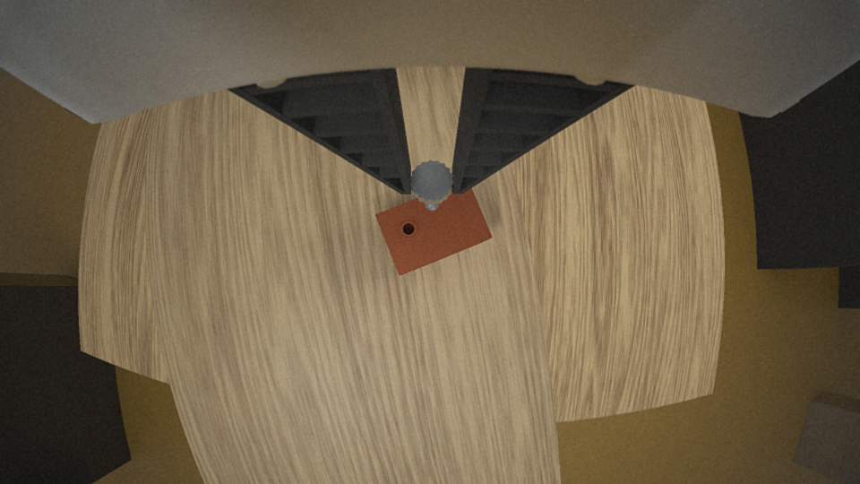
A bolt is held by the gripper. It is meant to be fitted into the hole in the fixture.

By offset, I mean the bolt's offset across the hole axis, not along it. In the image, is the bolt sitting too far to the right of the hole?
Yes

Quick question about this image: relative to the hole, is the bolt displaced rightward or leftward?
It's displaced rightward.

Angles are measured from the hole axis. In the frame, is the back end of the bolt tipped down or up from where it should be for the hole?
up

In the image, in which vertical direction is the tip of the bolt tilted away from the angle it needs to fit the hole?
Down

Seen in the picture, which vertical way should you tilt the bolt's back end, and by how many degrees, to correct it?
Down, 4°
